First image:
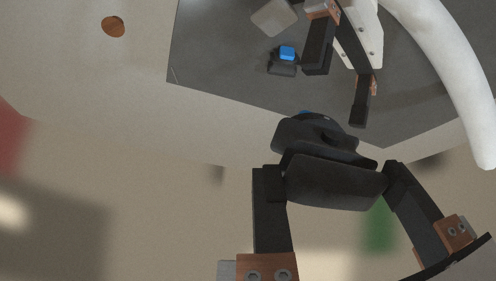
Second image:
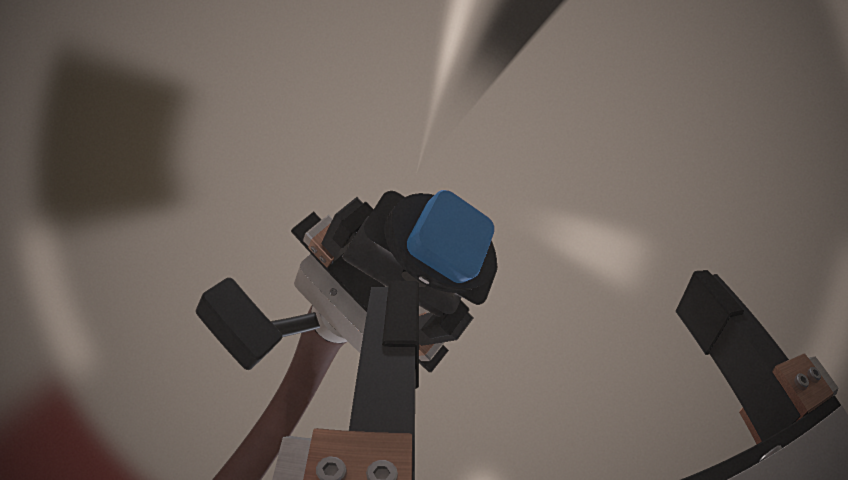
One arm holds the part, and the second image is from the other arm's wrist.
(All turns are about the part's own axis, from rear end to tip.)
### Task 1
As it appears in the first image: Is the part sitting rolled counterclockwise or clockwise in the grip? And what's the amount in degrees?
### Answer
clockwise, 15°
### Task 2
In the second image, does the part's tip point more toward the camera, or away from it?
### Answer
toward
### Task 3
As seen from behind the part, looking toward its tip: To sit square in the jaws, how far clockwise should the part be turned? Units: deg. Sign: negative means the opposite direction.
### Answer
-15
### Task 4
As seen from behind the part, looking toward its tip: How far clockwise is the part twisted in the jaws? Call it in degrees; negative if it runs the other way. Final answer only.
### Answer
15
